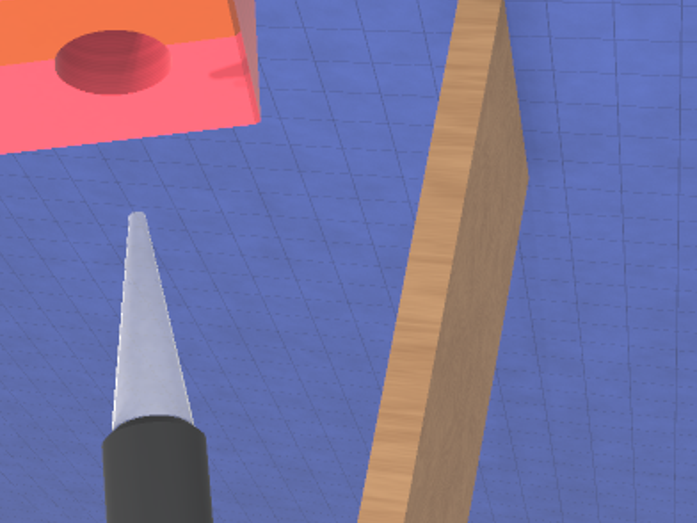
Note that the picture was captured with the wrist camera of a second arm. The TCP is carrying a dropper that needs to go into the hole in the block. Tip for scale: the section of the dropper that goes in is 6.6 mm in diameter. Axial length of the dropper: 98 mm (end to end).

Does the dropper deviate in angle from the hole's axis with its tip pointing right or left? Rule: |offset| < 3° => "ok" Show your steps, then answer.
Tip at x=137, y=215
20 mm back along its center line: x=153, y=439
If it were straight, that would be at x=143, y=444
The difference has a component of 10.0 px right
At about 12.74 px/mm, that's 10.0 / 12.74 = 0.8 mm
Its rear end leans asin(0.8 / 20) = 2° that way, so its tip points left
Answer: ok
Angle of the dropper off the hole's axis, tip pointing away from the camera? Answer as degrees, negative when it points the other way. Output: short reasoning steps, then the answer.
If it were straight, the dropper would be seen about 63° from end-on
It's seen about 60° from end-on
Its rear end leans 63 - 60 = 3° towards the camera, so its tip points away from the camera
Answer: 3
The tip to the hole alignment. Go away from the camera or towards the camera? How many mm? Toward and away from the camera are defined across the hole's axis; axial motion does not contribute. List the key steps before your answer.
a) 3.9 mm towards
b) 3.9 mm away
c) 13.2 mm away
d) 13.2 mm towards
Tip at x=137, y=215, hole at x=113, y=63
Gap along the axis ≈ 11.9 mm
Pushed straight in, it lands at x=133, y=88
Its miss has a component of 25.3 px away from the camera
Scale that way ≈ 6.52 px/mm
Offset = 25.3 / 6.52 = 3.9 mm
Answer: a
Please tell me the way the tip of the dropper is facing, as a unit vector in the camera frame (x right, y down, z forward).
[-0.06, -0.93, 0.35]
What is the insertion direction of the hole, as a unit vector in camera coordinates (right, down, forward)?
[-0.02, -0.95, 0.30]
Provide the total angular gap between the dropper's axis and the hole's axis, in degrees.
4°
